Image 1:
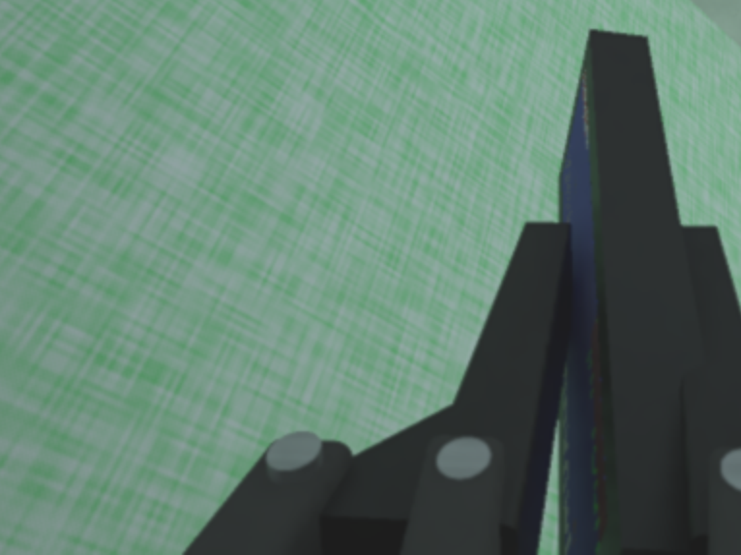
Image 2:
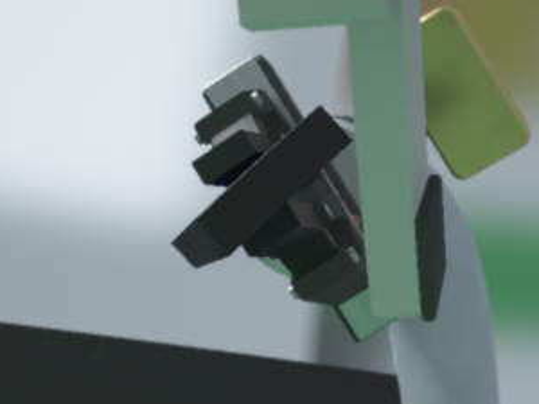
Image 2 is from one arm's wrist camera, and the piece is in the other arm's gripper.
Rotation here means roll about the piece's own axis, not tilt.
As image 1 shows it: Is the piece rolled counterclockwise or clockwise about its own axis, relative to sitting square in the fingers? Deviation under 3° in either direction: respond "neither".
clockwise
